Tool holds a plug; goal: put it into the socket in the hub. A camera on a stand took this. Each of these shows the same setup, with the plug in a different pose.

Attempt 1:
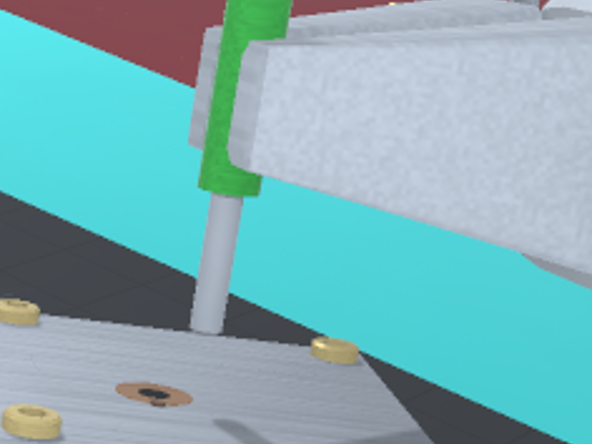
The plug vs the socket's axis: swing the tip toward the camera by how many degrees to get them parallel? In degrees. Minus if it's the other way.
0
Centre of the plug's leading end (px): [204, 333]
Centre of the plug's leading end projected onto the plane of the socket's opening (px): [193, 401]
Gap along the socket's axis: 8.8 mm

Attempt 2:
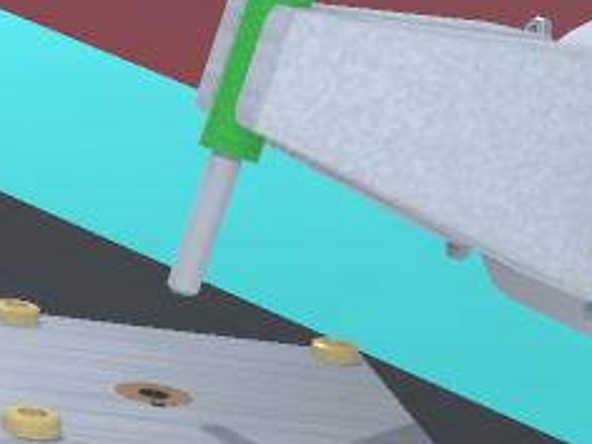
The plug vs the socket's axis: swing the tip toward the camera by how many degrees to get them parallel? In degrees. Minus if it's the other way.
-4
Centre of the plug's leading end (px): [180, 292]
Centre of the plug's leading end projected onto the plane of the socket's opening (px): [164, 396]
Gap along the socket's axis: 13.4 mm

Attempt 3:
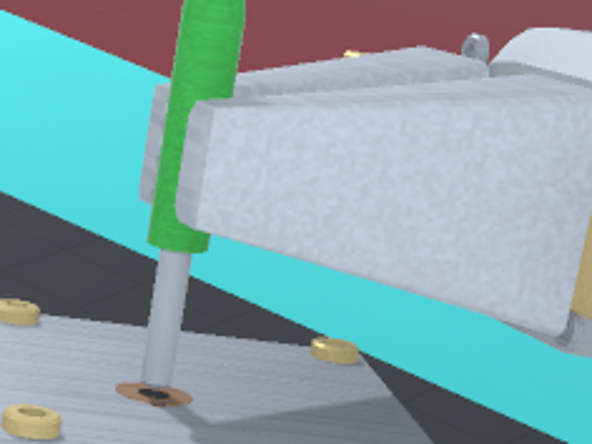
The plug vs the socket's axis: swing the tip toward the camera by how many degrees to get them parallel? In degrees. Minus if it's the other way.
0
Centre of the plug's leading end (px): [155, 385]
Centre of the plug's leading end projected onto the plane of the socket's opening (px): [153, 394]
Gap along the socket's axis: 1.1 mm

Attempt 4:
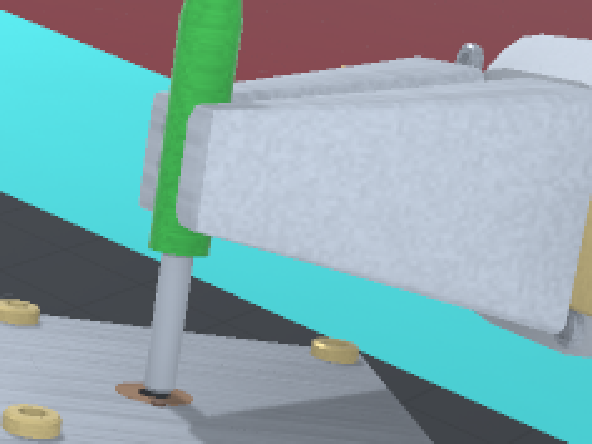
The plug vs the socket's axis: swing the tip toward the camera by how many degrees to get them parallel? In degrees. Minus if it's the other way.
-2
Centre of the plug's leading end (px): [158, 391]
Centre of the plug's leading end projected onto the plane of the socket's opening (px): [158, 392]
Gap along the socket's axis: 0.2 mm

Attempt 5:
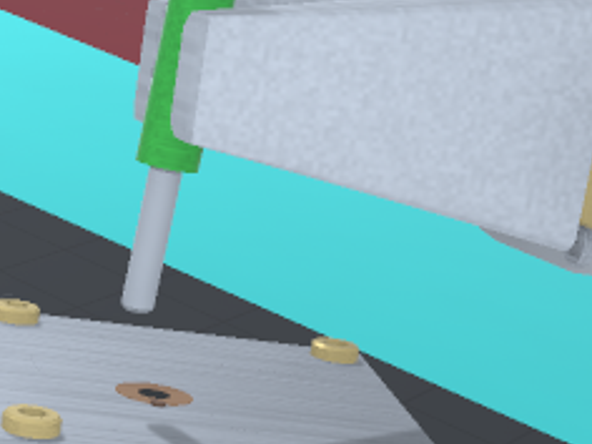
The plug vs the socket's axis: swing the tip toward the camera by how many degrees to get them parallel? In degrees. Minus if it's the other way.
-1
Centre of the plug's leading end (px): [136, 310]
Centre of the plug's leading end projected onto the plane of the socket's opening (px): [122, 399]
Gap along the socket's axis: 11.4 mm

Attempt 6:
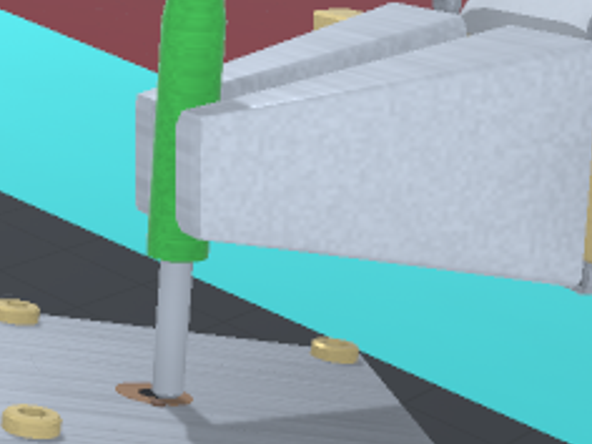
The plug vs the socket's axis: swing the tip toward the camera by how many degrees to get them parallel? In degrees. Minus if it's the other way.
+2
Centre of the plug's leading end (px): [167, 395]
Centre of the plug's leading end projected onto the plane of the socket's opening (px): [166, 397]
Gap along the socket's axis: 0.3 mm

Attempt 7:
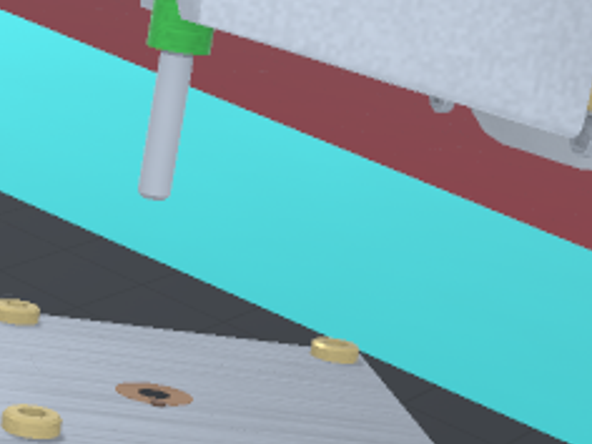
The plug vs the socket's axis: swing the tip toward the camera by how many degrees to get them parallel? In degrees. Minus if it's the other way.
+1
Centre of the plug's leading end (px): [153, 198]
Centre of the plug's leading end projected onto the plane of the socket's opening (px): [123, 392]
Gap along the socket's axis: 24.8 mm

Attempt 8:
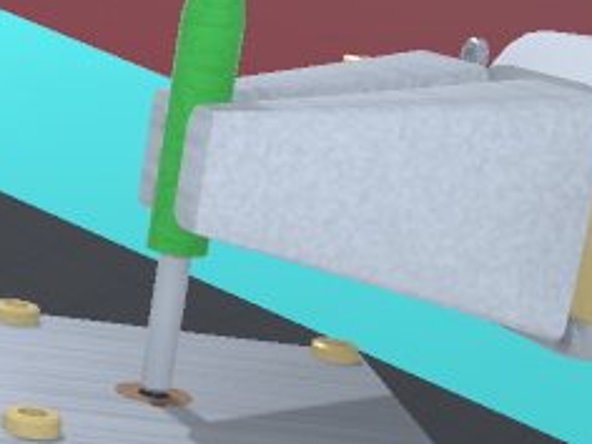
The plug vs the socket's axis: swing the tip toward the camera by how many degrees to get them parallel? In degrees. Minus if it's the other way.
0
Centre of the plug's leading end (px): [154, 389]
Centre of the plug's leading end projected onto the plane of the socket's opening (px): [153, 394]
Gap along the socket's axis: 0.6 mm
